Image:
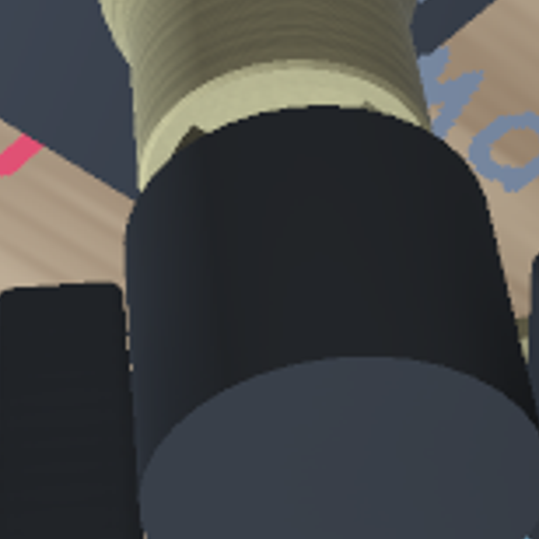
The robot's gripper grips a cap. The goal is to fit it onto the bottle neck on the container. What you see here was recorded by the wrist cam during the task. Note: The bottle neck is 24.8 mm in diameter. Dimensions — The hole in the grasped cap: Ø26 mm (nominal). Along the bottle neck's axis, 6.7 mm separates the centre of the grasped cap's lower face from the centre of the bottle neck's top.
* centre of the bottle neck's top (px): (288, 178)
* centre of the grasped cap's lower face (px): (306, 240)
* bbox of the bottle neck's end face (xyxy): [145, 69, 431, 279]
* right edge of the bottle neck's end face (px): (431, 158)
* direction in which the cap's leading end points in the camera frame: [-0.04, -0.63, 0.77]
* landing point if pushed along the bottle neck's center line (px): (297, 184)
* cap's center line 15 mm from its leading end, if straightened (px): (326, 379)
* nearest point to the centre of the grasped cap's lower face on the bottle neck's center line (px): (296, 234)
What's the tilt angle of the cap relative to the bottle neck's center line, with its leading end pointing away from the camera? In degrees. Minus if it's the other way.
0
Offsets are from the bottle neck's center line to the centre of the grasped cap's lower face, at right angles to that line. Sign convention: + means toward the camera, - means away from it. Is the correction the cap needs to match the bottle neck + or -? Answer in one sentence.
The correction is +.
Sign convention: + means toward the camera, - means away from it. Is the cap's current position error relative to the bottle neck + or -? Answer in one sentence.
The error is -.
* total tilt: 0°
